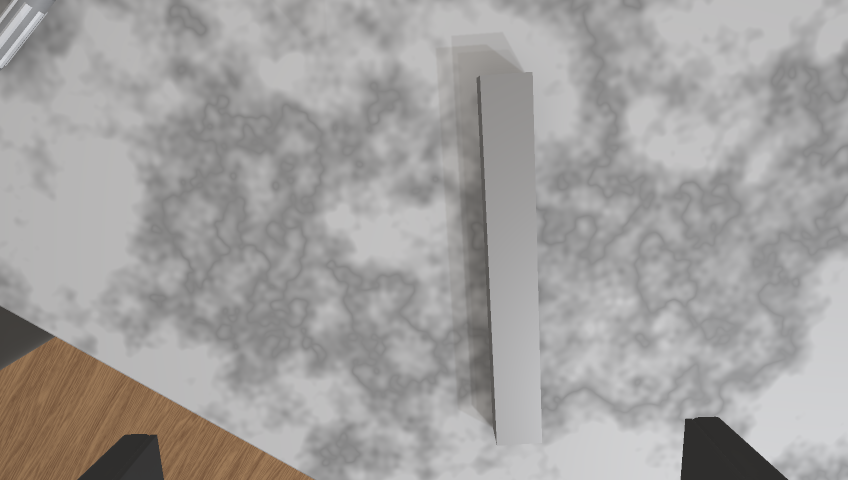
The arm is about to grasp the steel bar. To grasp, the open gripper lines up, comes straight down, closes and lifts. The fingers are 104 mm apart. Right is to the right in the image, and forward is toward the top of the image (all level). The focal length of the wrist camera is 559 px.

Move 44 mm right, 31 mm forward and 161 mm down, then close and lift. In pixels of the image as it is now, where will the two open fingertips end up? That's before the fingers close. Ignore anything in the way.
[406, 205] and [627, 198]

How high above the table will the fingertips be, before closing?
8 mm

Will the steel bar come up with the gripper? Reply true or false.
true

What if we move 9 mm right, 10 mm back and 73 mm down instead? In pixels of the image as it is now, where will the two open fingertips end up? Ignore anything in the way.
[294, 370] and [606, 361]

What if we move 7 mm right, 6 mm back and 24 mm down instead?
[238, 443] and [660, 430]

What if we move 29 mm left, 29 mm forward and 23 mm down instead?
[71, 308] and [520, 294]

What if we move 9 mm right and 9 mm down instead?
[227, 457] and [703, 443]

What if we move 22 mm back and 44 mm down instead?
[242, 452] and [603, 441]

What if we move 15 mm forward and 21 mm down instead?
[200, 368] and [645, 354]
